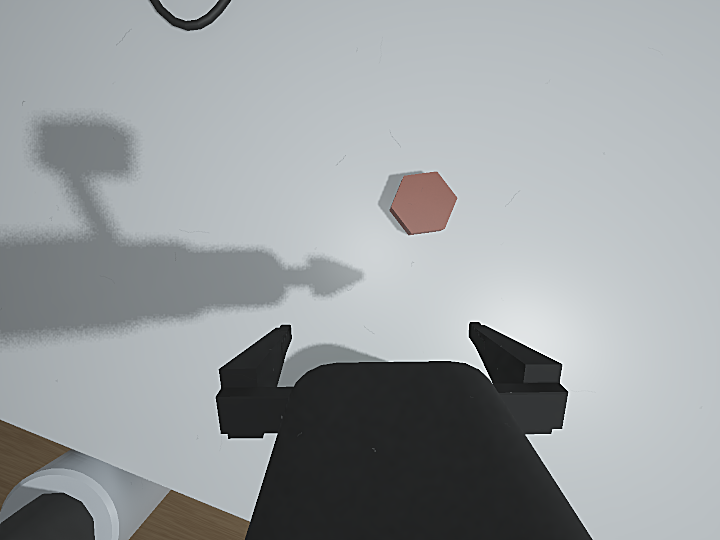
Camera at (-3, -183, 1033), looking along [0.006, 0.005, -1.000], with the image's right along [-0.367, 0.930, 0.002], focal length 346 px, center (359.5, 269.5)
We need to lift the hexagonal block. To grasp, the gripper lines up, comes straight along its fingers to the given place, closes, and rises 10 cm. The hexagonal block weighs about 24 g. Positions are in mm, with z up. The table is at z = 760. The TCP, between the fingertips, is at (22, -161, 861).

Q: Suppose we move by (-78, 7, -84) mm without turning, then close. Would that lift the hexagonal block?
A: No
